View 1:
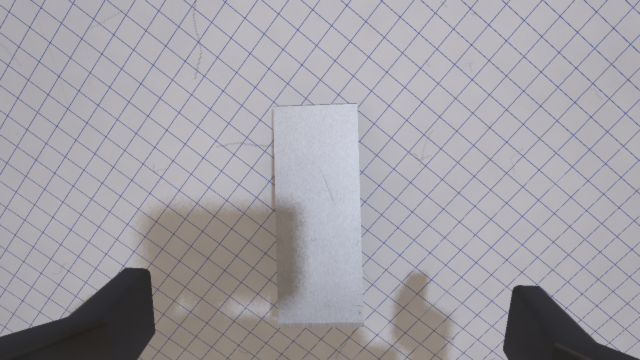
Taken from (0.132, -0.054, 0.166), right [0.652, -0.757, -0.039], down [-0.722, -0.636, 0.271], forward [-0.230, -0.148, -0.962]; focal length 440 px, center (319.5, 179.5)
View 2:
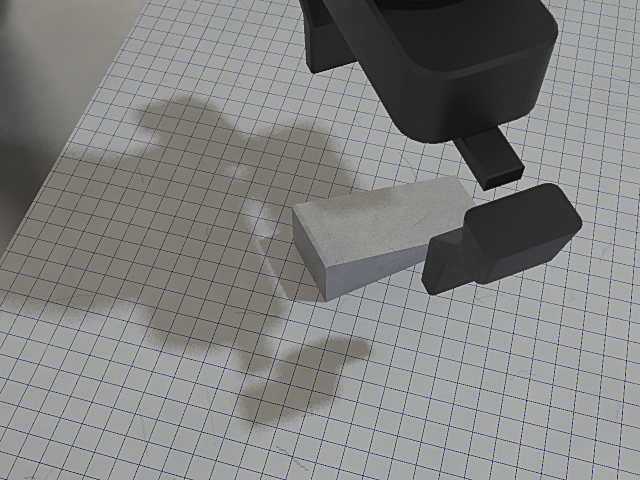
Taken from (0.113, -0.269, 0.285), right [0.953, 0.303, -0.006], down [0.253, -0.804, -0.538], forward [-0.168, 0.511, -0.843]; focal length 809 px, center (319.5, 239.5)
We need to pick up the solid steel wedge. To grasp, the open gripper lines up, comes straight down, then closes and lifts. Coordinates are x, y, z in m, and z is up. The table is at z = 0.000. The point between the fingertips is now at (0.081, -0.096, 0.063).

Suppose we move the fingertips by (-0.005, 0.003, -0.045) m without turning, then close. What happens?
It's held firmly, and lifts cleanly.

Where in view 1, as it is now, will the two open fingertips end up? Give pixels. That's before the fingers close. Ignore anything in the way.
(189, 241) and (447, 252)

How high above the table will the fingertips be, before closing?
0.019 m
